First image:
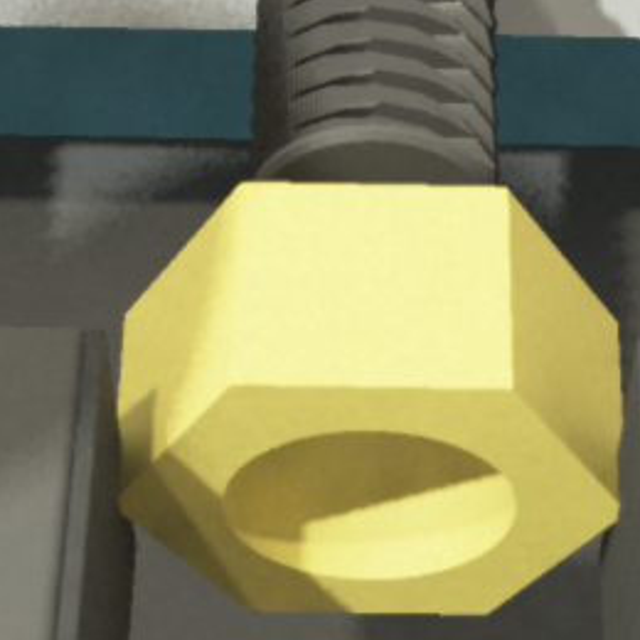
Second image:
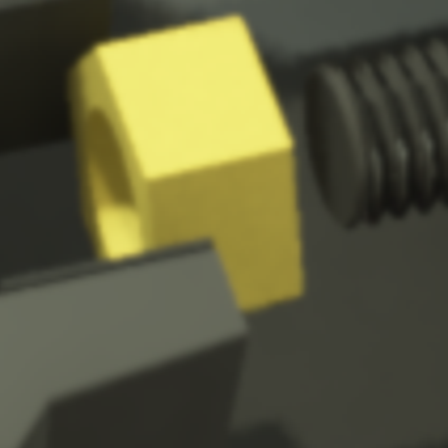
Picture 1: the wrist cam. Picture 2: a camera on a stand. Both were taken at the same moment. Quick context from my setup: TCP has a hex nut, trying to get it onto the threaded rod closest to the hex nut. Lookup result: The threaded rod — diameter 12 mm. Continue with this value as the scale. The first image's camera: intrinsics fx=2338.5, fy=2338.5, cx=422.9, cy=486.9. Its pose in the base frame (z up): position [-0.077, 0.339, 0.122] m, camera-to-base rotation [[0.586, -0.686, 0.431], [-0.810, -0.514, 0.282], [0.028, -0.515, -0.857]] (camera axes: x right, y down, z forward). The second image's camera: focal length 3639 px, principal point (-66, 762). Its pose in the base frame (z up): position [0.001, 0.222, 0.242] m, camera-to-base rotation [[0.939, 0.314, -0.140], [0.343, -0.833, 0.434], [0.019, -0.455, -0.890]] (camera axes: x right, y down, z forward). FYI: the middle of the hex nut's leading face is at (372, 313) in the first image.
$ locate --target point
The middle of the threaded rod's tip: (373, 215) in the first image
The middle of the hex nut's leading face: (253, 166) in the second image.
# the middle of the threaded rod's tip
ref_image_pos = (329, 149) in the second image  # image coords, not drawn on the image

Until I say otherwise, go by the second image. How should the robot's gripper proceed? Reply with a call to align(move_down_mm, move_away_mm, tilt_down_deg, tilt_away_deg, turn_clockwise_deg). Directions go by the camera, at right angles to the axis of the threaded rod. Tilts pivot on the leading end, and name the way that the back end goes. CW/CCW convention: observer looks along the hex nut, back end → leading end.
align(0.0, 0.0, 0, 0, 0)
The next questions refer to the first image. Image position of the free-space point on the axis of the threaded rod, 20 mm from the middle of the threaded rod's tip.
(368, 595)
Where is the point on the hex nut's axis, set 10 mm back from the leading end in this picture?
(369, 504)
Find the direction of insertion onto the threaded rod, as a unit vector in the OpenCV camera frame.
[0.00, -0.86, 0.51]
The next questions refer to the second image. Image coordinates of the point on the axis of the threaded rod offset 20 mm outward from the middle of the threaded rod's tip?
(54, 210)
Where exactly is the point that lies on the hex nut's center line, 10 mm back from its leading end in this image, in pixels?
(116, 196)
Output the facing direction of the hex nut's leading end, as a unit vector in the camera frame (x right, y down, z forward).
[0.96, -0.24, 0.14]
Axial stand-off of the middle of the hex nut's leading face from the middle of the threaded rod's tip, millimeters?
5.5 mm
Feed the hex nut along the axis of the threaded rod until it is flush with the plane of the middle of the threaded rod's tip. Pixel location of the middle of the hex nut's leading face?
(329, 149)
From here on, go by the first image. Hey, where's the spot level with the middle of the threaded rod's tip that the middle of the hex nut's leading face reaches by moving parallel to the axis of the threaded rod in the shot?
(373, 215)
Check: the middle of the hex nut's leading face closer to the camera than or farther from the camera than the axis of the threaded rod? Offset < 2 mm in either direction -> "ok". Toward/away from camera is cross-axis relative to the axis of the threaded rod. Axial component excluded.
ok
